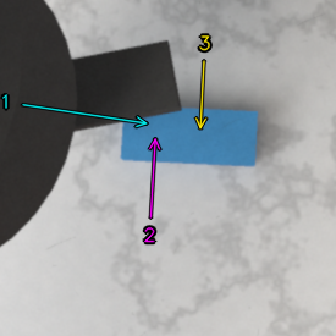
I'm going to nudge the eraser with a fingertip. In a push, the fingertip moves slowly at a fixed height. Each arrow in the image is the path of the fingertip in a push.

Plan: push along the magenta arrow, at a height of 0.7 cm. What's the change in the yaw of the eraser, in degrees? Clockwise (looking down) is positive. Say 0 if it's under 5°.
25
